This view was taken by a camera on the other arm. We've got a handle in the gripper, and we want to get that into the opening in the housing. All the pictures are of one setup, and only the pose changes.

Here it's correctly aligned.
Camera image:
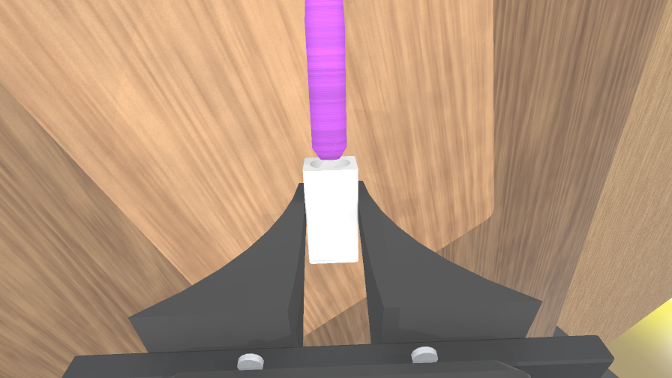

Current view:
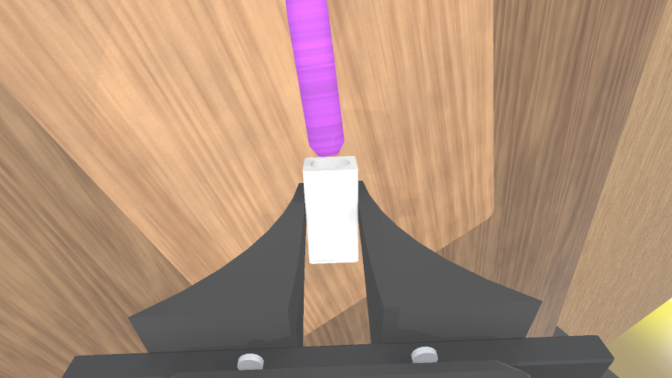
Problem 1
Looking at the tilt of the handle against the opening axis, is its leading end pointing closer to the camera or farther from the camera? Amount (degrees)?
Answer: Farther, 1°
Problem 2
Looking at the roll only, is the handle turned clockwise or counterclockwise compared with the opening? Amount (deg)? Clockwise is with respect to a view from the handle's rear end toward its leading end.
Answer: 0°
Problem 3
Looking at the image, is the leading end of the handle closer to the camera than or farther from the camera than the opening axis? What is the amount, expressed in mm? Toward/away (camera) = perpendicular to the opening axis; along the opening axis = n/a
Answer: Closer, 2.6 mm
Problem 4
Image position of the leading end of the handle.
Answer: [328, 154]
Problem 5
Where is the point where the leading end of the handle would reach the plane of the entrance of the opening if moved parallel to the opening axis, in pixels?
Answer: [328, 165]

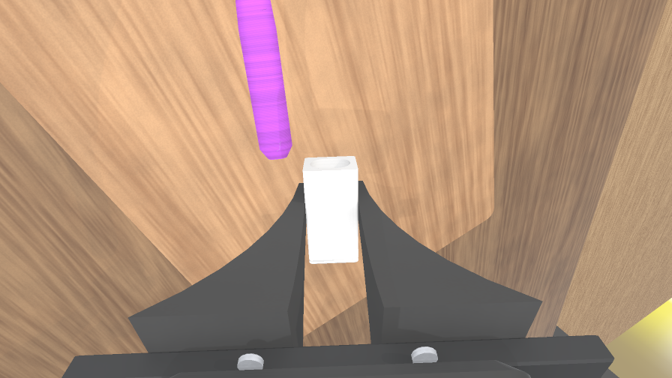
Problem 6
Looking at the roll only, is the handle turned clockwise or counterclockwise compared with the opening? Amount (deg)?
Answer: Counterclockwise, 2°
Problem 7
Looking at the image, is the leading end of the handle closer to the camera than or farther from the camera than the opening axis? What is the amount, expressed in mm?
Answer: Farther, 9.1 mm
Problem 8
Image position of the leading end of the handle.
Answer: [277, 157]
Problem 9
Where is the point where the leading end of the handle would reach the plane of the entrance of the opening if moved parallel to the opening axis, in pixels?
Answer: [277, 158]

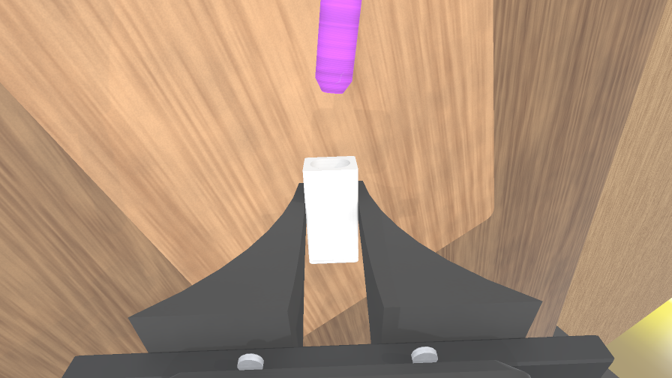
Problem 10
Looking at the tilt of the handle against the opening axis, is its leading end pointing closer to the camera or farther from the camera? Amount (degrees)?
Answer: Farther, 5°
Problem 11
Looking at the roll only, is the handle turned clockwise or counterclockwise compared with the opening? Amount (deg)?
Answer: Counterclockwise, 1°
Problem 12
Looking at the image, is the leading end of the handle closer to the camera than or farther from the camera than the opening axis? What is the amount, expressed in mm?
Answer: Farther, 1.9 mm
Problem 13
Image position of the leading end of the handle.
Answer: [332, 91]
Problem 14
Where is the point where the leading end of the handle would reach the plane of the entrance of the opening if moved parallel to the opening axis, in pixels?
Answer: [334, 161]

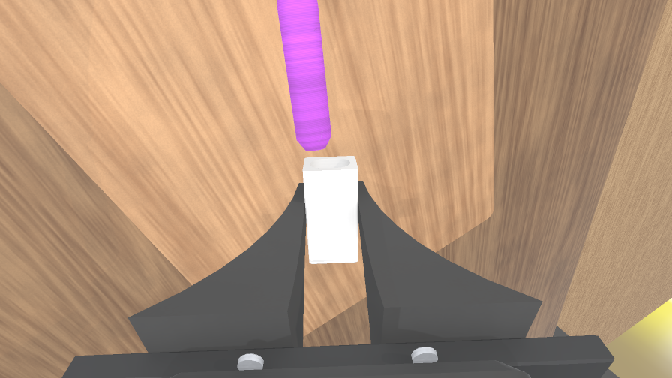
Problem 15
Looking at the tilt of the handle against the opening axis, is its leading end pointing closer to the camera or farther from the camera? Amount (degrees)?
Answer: 0°
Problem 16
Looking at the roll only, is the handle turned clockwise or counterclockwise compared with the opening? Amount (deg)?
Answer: Counterclockwise, 13°
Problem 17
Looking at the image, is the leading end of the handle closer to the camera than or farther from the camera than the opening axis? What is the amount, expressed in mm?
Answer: Closer, 0.6 mm
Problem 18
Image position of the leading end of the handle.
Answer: [315, 148]
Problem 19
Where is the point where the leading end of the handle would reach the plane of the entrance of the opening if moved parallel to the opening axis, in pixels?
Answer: [316, 164]

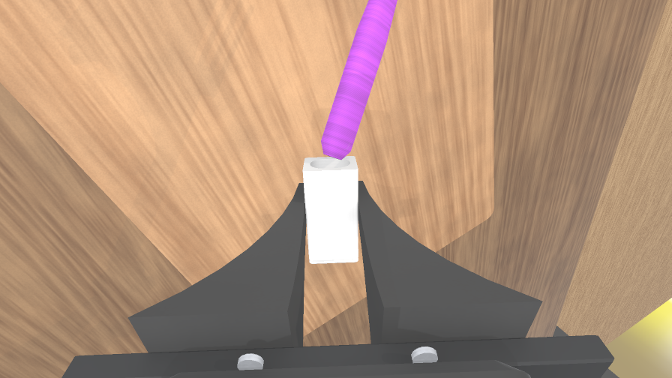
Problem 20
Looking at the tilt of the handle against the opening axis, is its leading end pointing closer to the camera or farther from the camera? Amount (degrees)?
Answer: Closer, 20°
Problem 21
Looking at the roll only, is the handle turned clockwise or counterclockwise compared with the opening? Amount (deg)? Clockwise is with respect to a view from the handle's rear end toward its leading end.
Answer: Counterclockwise, 37°
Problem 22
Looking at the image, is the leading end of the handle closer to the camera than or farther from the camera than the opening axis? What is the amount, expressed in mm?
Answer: Farther, 0.1 mm
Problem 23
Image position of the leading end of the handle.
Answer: [332, 157]
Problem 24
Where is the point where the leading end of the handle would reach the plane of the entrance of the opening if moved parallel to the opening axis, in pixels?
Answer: [332, 163]

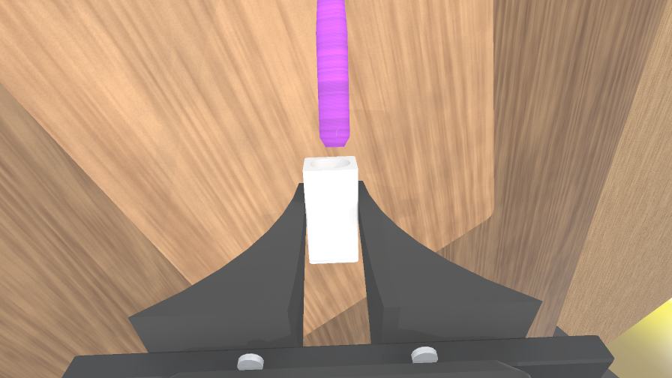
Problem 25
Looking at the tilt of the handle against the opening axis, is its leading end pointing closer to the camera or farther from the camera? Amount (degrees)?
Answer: Closer, 17°
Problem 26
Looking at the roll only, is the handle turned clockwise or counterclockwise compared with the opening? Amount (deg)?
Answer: Clockwise, 17°
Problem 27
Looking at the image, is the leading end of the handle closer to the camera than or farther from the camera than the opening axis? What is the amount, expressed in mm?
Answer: Farther, 15.7 mm
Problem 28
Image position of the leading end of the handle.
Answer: [334, 147]
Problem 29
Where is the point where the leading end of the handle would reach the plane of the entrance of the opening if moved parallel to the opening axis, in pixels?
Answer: [335, 150]

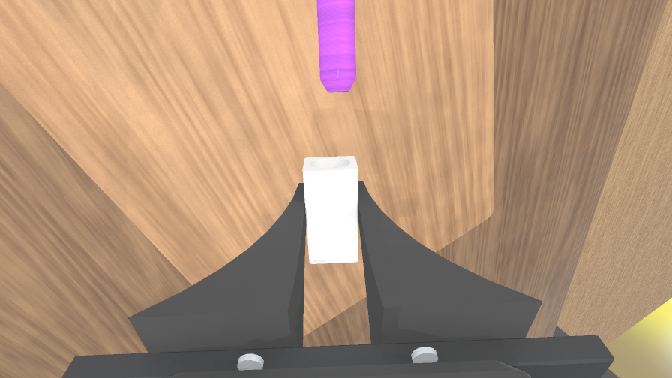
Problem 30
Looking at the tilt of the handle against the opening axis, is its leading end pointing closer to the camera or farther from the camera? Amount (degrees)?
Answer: Closer, 11°
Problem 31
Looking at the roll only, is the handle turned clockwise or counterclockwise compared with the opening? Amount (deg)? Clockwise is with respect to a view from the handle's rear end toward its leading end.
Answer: Clockwise, 27°
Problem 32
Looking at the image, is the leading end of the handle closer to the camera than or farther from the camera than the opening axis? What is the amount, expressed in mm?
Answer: Farther, 0.2 mm
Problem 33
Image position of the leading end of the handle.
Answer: [338, 91]
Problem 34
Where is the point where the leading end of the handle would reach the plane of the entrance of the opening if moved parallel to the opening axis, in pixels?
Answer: [340, 162]
